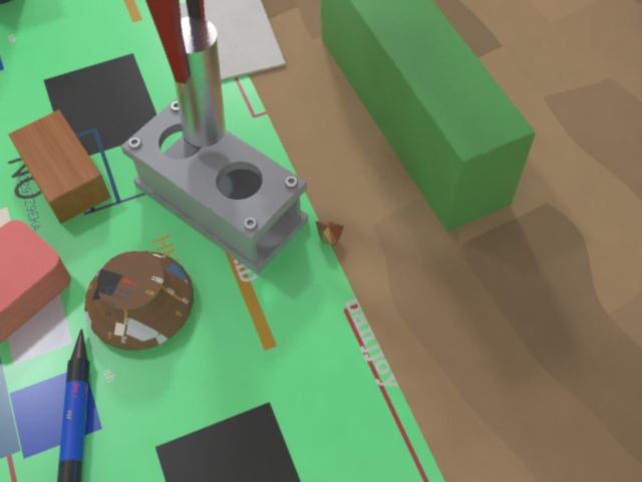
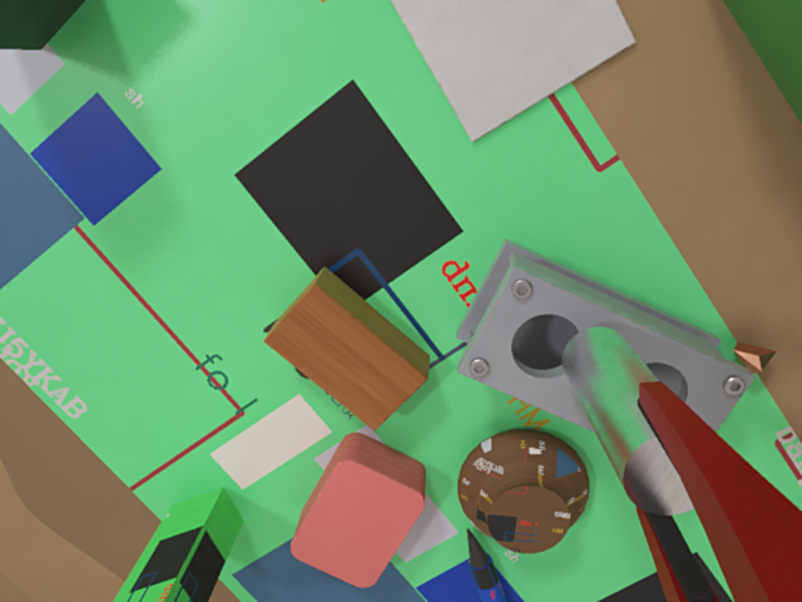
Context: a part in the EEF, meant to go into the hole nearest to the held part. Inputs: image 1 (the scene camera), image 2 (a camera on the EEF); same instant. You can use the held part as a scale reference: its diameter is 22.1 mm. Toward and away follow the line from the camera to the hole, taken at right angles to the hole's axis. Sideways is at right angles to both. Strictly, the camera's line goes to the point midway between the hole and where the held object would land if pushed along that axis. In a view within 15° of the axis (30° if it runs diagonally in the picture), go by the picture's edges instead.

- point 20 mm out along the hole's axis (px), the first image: (174, 116)

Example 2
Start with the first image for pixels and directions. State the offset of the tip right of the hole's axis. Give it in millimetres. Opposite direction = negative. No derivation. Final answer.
12.9
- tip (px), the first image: (204, 129)
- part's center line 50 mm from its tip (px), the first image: (194, 60)

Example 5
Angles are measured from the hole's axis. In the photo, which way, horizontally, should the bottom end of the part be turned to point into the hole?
Right

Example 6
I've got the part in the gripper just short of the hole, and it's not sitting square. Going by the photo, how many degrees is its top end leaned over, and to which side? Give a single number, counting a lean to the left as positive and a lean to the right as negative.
-3.0°
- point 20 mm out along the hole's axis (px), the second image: (555, 372)
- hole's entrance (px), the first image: (181, 140)

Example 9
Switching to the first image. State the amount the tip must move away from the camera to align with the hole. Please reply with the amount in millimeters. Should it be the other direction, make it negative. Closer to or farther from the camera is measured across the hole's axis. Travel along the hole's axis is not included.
5.8

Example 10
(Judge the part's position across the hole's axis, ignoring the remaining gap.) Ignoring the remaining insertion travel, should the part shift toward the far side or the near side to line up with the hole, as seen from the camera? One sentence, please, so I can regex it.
It should shift toward the far side.
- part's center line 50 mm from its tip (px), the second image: (648, 438)
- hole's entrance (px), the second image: (546, 346)
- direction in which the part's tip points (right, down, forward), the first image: [-0.04, 0.52, 0.85]
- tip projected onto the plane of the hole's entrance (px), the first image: (207, 144)
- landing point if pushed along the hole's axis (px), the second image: (589, 344)
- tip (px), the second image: (596, 358)

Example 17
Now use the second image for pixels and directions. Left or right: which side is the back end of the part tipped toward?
Right

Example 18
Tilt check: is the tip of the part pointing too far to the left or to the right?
left
